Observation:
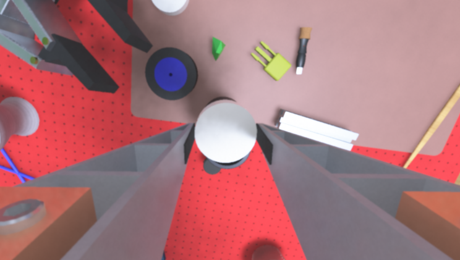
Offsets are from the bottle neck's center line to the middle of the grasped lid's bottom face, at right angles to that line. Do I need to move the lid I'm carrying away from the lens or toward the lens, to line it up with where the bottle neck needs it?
I need to move it away from the lens.
